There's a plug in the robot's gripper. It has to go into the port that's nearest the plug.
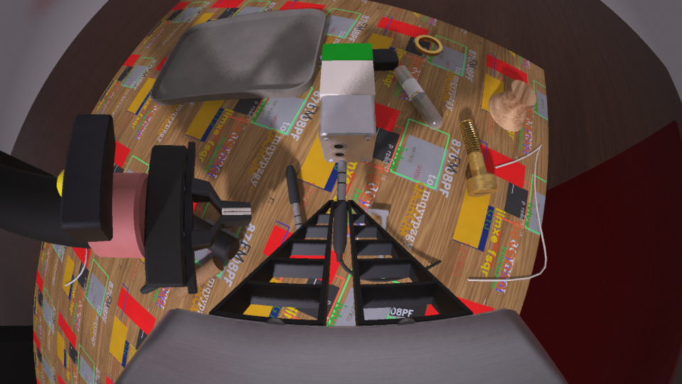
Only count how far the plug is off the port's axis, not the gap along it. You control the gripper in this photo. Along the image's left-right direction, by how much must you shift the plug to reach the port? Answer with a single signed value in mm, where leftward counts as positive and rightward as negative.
+2 mm
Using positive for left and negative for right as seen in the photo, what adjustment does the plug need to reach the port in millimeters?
+2 mm
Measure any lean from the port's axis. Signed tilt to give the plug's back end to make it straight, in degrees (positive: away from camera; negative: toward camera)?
-4.5°
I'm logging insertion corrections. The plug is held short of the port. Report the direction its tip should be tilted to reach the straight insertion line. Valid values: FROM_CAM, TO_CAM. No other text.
FROM_CAM
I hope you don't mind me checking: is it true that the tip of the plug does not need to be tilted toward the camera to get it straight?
Yes
